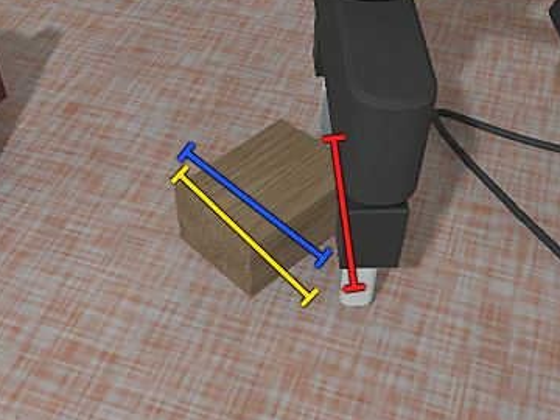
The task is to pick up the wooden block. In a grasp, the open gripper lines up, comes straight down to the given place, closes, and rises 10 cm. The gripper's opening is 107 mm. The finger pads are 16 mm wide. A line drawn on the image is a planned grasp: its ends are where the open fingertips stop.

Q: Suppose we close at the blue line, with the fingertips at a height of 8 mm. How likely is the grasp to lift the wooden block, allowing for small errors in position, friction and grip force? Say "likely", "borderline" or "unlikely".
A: likely
